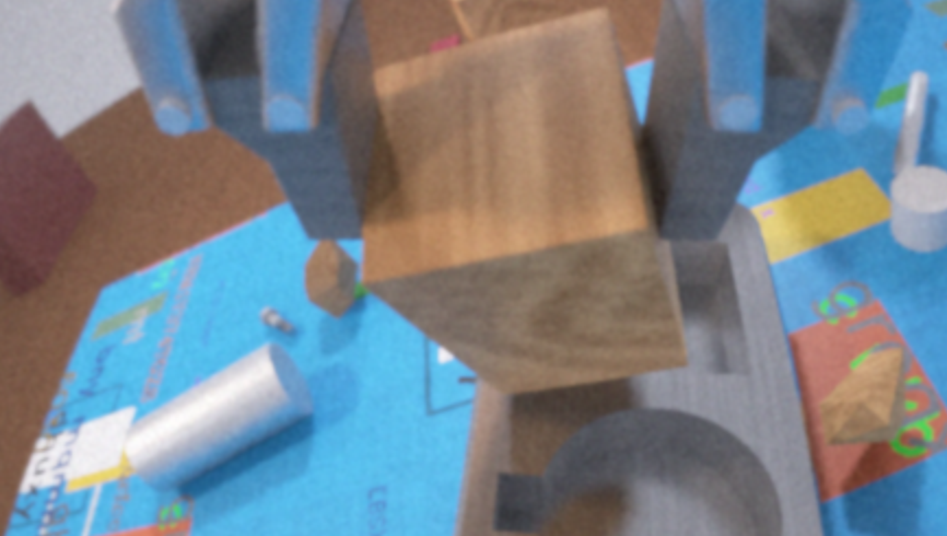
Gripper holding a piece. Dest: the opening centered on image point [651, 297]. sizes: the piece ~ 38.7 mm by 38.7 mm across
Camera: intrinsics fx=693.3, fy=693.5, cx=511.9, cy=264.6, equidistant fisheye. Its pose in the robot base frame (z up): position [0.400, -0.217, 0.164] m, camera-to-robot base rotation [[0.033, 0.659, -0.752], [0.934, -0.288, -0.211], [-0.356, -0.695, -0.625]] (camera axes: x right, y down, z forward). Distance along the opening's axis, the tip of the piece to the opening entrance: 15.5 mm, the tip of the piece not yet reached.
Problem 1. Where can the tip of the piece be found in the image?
[585, 294]
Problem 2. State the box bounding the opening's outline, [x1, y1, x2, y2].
[556, 231, 752, 375]
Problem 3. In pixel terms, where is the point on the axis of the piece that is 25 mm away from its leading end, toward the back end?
[554, 241]
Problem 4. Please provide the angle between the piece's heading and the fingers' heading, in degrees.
22.3
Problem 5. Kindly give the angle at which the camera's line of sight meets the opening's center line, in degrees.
44.7
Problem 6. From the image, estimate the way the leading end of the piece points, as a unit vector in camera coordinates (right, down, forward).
[0.31, 0.41, 0.86]
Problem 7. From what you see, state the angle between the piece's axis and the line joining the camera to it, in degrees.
25.8
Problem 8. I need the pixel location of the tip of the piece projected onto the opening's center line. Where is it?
[661, 251]
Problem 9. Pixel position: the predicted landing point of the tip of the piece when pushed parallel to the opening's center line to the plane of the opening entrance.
[579, 341]
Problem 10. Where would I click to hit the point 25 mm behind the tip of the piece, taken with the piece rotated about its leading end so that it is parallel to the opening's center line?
[596, 201]
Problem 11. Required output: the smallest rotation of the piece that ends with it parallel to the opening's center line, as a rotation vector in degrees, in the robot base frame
[-20, -17, 8]
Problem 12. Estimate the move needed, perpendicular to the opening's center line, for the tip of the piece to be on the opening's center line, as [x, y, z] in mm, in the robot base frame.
[-13.1, 18.1, -6.4]
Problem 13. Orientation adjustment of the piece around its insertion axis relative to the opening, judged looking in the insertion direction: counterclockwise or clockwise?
clockwise
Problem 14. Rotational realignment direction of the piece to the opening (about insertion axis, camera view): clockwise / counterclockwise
clockwise
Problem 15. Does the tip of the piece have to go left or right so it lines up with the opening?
Right
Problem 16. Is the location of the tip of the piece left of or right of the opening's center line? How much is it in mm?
15.0 mm left
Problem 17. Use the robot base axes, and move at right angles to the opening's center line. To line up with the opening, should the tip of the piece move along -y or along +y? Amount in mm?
18.1 mm +y
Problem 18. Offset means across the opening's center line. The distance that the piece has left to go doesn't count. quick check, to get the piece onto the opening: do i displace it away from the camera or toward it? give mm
away from the camera, 17.7 mm
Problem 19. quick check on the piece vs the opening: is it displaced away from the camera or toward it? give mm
toward the camera, 17.7 mm
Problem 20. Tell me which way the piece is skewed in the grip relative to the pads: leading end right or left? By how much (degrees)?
18.2 degrees right
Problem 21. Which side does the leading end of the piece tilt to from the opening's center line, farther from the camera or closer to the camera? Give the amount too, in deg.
24.1 degrees farther
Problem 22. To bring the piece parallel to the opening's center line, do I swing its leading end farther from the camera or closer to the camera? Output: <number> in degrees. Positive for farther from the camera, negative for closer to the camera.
-24.1
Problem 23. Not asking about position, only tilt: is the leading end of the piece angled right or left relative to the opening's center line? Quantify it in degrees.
13.7 degrees right
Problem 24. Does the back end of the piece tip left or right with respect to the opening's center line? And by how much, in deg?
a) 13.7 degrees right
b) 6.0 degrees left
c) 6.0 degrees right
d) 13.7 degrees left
d
